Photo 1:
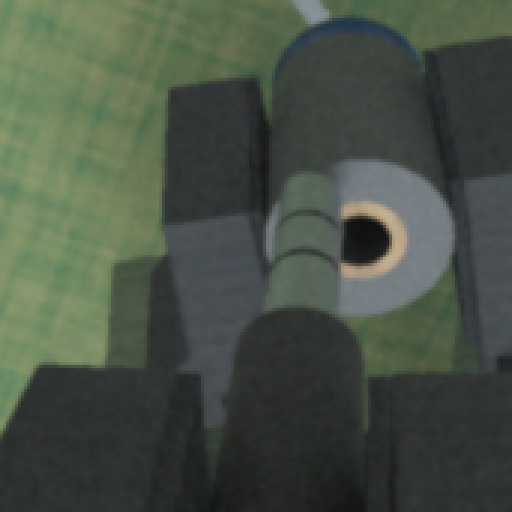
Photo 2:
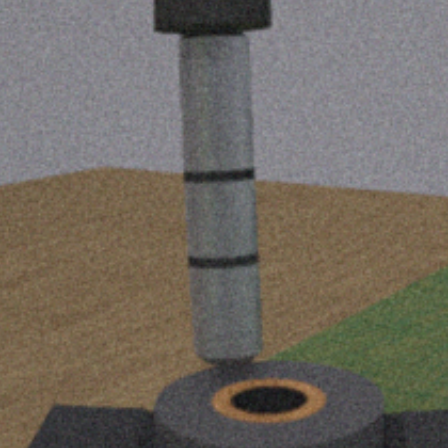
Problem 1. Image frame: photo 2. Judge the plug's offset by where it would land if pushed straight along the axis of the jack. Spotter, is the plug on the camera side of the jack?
No
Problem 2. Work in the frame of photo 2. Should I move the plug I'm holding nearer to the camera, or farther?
I should move it nearer.
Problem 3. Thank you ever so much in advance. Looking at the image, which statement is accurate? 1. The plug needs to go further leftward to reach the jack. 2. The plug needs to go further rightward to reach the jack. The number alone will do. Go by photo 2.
2
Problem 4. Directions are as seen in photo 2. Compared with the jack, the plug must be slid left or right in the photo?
Right
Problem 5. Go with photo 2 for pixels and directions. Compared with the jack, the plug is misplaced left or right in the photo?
Left
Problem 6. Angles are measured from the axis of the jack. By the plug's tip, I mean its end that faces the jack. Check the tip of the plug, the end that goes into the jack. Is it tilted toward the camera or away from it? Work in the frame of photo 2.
Toward the camera
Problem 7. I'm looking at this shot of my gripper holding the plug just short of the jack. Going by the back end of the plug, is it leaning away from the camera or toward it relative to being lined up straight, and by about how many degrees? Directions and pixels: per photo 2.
Away from the camera, 5°
